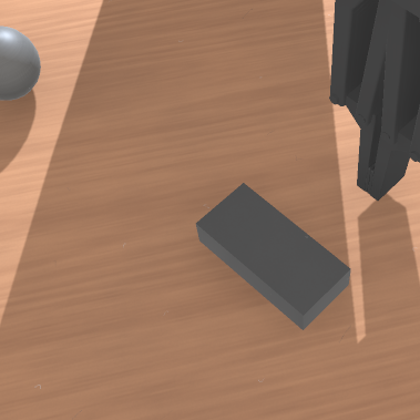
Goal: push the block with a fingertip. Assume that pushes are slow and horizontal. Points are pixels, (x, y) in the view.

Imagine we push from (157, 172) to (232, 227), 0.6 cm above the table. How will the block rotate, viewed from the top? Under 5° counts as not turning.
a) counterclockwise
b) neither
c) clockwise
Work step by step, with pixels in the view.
In the view, it goes mostly right.
The center of mass is at (272, 254).
The push's line passes through the center of mass.
Pushing right, through the center of mass, slides it with almost no turn.
Answer: b
